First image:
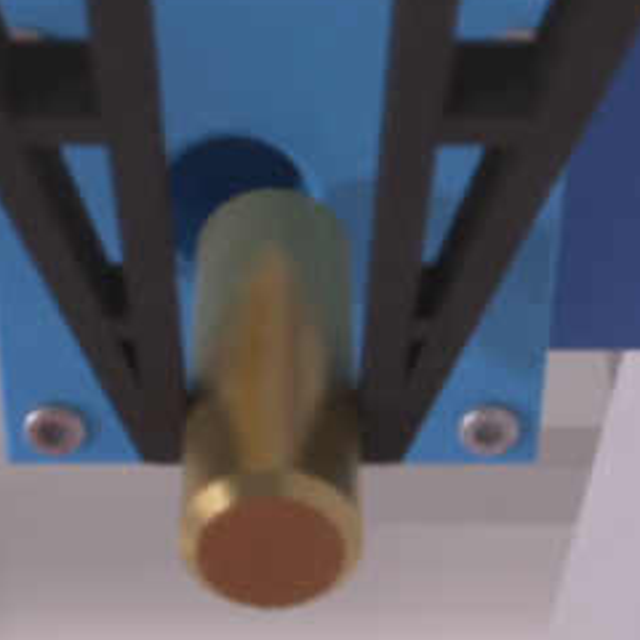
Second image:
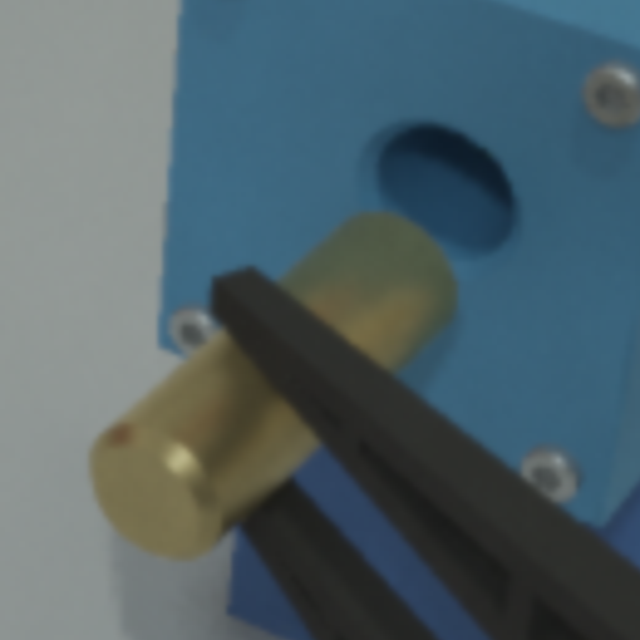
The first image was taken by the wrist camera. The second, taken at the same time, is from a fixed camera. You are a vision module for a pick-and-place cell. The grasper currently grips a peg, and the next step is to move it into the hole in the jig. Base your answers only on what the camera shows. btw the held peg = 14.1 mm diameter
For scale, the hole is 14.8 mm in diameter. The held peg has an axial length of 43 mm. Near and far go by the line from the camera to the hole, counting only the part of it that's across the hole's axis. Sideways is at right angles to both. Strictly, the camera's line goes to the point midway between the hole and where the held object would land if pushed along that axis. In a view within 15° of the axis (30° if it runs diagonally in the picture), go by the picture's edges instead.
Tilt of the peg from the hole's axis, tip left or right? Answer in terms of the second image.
right
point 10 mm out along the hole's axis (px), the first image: [231, 266]
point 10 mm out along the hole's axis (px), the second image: [387, 253]
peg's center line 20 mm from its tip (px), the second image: [285, 373]
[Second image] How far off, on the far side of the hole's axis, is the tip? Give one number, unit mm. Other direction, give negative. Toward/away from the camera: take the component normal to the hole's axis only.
+3.3
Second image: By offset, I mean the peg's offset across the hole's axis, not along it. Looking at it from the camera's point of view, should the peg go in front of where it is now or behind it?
front
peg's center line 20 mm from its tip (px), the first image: [272, 375]
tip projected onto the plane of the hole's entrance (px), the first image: [273, 212]
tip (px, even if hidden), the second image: [400, 269]
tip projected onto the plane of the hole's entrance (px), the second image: [434, 233]
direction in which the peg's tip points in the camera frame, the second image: [0.64, -0.52, 0.57]
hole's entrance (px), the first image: [233, 213]
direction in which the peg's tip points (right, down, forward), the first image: [0.01, -0.65, 0.76]
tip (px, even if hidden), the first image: [273, 248]
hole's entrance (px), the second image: [437, 201]
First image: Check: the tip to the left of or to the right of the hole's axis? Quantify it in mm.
3.8 mm right
